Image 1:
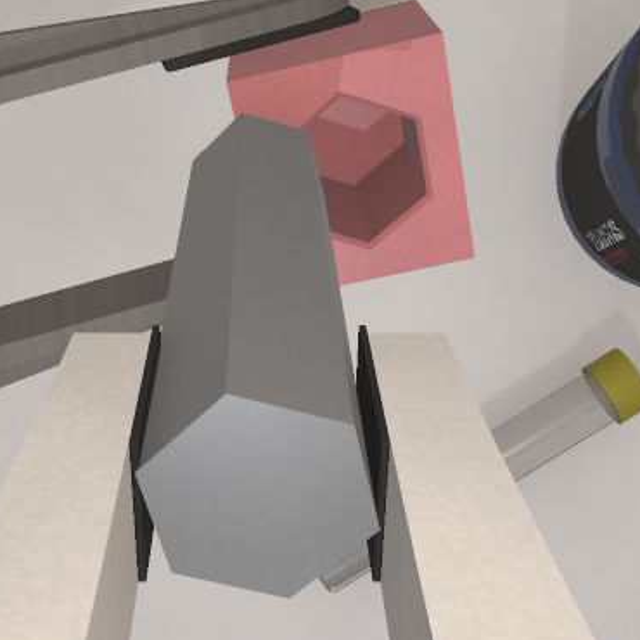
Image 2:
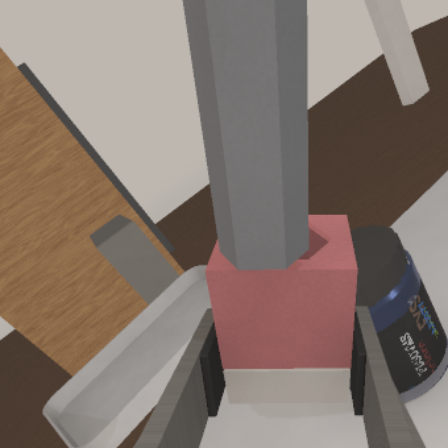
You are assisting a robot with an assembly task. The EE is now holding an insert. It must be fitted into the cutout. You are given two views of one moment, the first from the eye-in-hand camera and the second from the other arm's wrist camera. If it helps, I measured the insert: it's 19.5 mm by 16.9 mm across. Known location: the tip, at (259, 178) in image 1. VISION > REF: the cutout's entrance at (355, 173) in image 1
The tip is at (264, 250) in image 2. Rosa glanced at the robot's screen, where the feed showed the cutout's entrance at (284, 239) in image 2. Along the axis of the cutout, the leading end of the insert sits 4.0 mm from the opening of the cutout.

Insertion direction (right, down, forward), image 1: [0.00, -0.47, 0.88]
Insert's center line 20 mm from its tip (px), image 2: (257, 156)
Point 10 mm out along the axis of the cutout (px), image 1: (361, 195)

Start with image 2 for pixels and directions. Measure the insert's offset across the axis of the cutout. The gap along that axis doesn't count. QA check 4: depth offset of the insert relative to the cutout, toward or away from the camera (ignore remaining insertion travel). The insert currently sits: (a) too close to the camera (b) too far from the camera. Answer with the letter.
a

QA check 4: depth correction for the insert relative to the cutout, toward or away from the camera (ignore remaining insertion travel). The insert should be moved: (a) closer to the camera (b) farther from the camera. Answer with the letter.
b

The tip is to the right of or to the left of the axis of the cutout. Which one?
Left
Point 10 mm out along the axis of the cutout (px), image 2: (282, 201)
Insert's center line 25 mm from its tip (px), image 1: (259, 241)
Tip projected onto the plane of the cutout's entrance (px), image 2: (265, 266)

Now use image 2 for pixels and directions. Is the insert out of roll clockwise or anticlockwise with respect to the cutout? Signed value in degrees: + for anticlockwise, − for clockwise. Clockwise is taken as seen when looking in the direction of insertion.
+2
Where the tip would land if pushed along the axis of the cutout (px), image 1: (259, 170)

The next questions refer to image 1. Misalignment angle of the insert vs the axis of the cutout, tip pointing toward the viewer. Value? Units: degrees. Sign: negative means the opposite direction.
0
